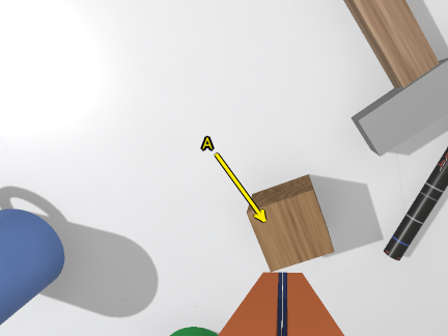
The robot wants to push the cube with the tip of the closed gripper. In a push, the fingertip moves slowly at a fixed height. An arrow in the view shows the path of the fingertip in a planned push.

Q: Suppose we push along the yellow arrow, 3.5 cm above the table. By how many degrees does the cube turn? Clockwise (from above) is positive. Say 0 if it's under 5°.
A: -23
